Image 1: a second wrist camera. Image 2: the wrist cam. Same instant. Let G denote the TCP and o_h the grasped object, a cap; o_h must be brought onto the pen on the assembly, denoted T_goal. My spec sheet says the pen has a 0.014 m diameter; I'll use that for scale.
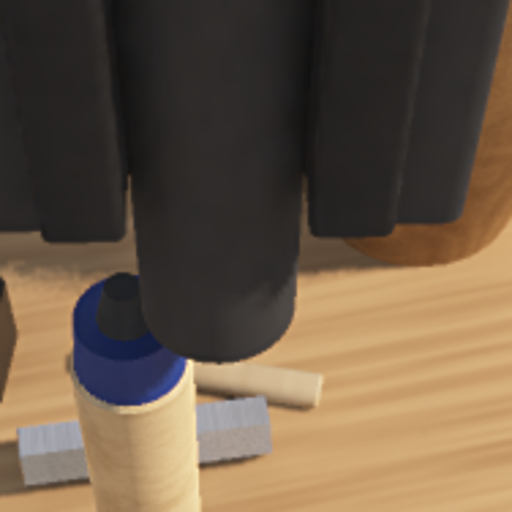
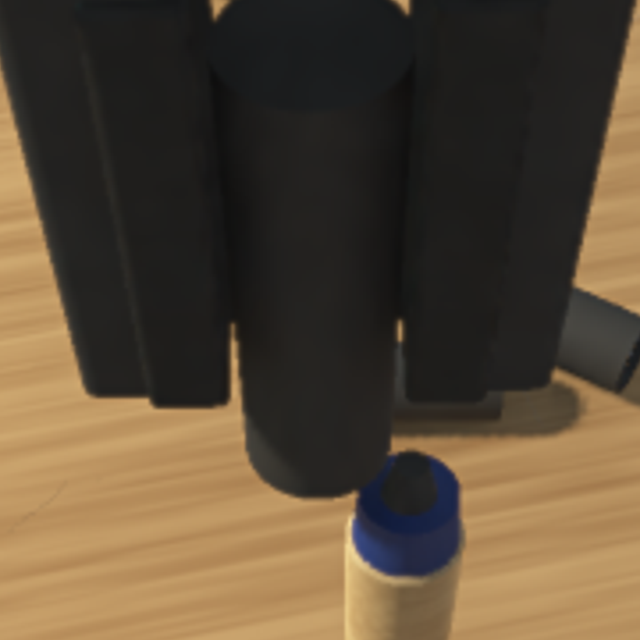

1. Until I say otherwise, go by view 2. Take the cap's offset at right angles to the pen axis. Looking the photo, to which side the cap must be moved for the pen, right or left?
Right

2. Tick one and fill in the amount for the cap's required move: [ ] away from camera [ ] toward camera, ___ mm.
Toward camera, 2.4 mm
